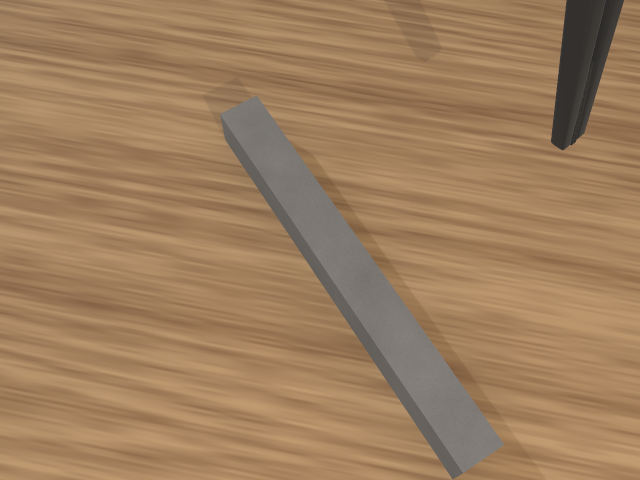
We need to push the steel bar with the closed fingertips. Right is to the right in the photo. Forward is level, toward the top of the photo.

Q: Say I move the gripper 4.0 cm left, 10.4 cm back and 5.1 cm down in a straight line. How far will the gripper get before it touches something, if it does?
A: All the way
